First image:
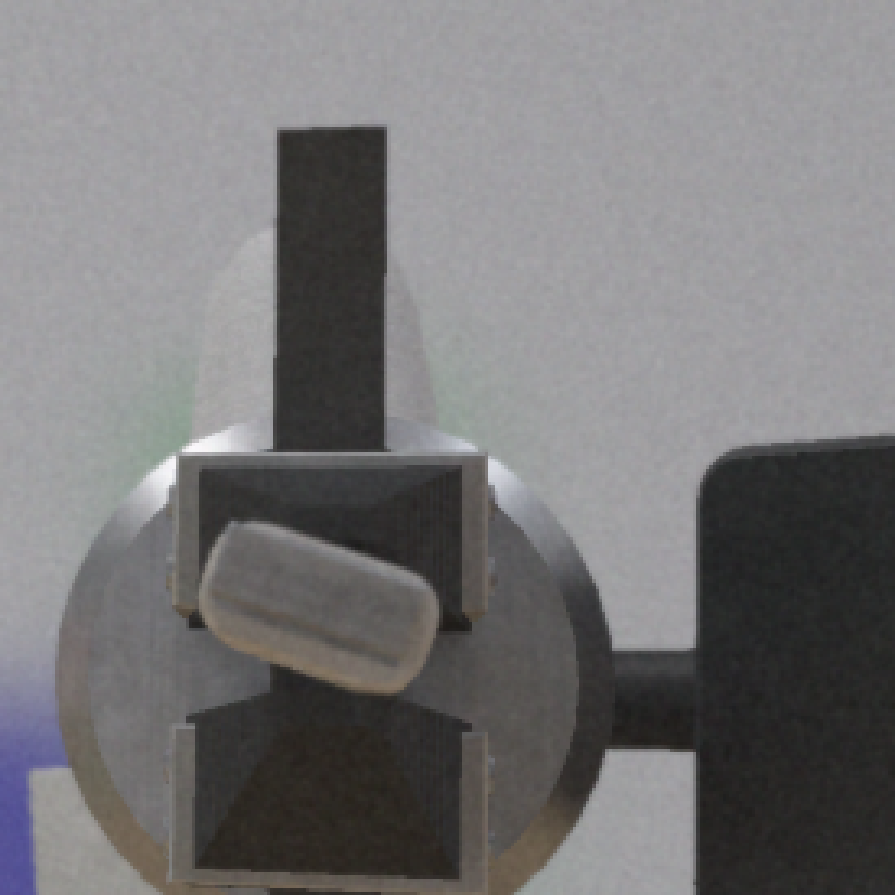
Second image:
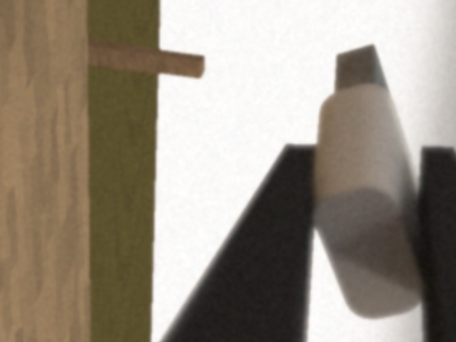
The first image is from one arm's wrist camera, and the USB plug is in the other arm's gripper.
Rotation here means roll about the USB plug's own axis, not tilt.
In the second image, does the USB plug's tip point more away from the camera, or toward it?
away

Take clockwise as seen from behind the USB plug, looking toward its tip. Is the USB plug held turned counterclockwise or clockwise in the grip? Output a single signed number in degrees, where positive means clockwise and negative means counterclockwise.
-19
